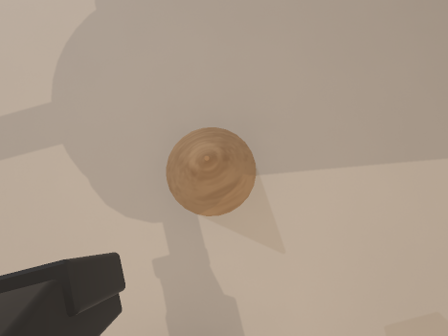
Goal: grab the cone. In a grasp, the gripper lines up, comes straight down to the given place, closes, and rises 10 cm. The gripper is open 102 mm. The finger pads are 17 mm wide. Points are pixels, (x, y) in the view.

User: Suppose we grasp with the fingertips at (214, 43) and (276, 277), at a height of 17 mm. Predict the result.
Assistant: It slips out of the fingers as they lift.
